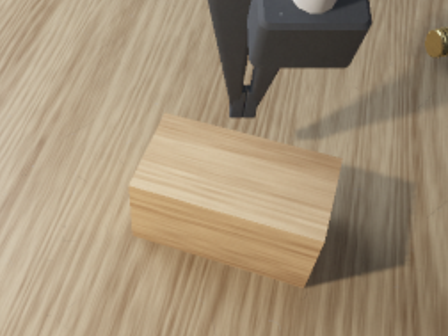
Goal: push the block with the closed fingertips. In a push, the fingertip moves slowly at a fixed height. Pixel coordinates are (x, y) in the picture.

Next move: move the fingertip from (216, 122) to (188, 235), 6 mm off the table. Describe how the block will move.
It slides, and turns counterclockwise by about 45° (seen from above).
